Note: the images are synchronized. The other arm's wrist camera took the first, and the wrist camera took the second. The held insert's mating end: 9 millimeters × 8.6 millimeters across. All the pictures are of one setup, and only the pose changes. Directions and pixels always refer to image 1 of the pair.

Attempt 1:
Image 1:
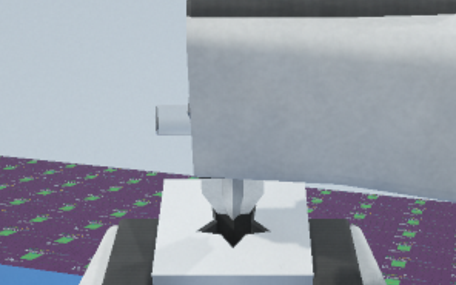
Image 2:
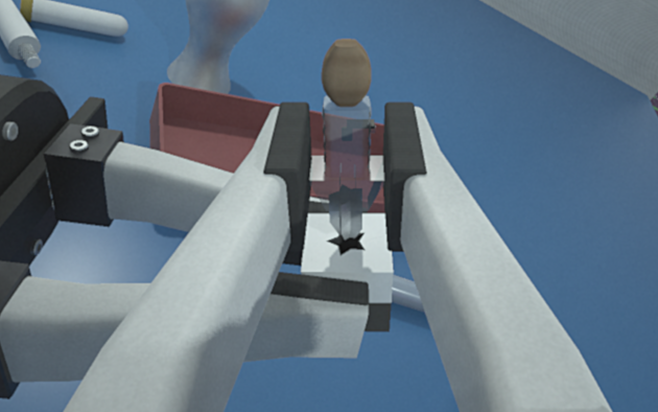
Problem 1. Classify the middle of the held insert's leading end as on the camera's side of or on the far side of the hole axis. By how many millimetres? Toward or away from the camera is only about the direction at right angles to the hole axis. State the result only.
0 mm
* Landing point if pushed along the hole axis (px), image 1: (233, 223)

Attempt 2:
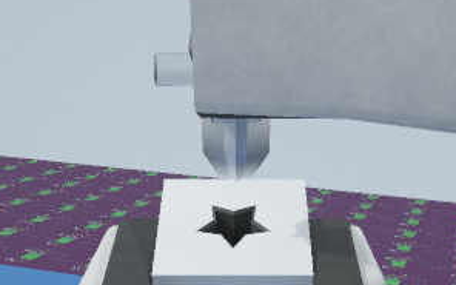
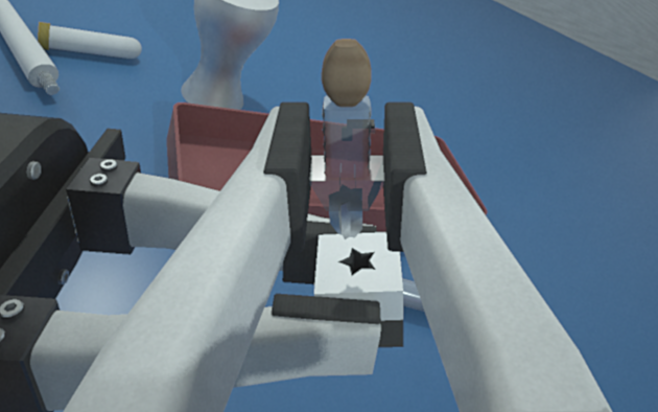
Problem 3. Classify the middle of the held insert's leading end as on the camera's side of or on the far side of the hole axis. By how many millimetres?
Camera's side, 2 mm
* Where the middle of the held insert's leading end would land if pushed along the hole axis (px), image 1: (237, 233)

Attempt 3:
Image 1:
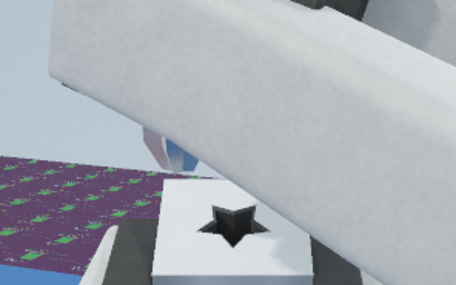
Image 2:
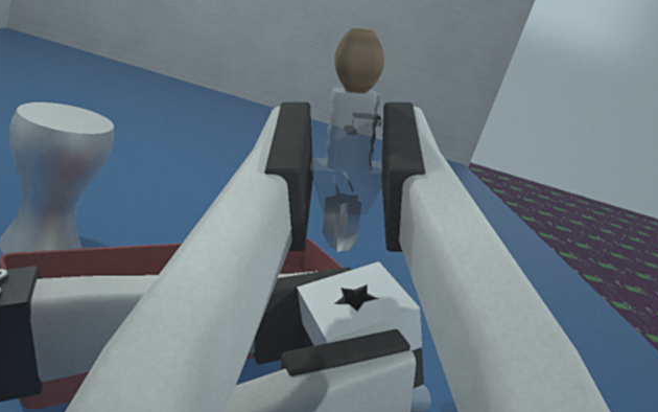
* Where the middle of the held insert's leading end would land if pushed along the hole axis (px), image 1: (183, 224)

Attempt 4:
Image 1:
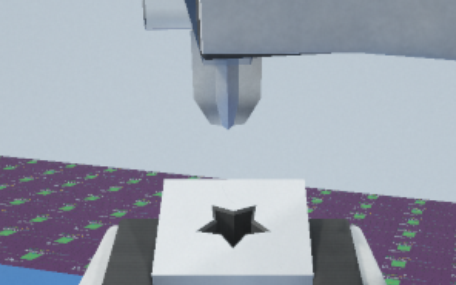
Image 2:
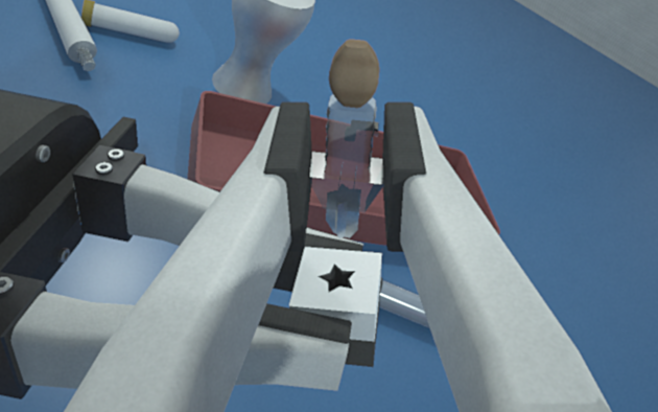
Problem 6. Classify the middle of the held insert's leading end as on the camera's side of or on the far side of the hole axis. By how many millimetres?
Far side, 2 mm
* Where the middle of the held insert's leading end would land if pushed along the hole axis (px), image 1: (229, 217)

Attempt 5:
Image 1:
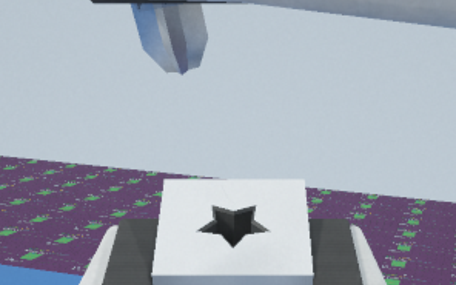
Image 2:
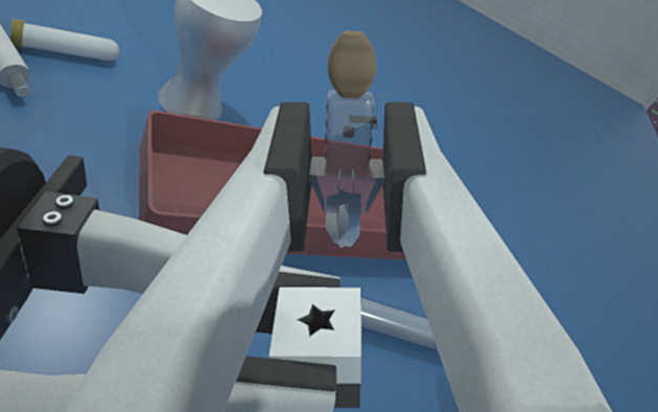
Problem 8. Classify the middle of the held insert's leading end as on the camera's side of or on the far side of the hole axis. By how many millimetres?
Far side, 7 mm
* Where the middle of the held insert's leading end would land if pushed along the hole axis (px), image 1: (190, 196)

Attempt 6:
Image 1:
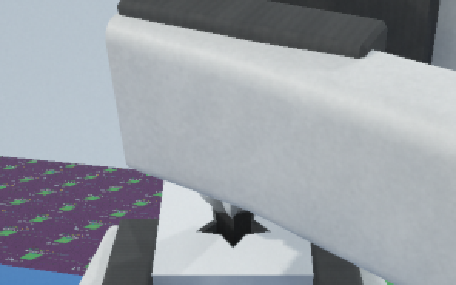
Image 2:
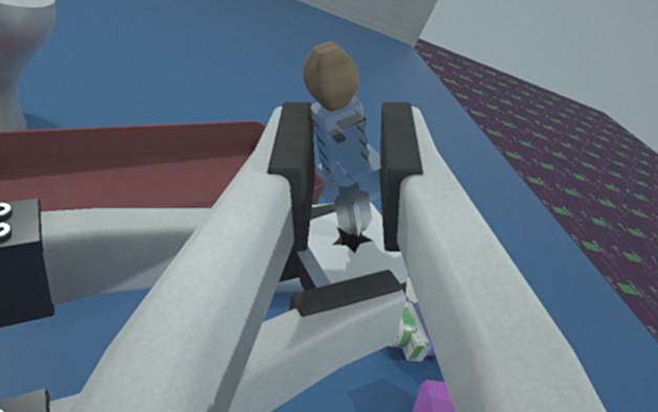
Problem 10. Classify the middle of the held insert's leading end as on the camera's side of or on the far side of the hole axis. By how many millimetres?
Far side, 2 mm
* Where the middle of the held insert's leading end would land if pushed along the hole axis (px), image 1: (232, 217)
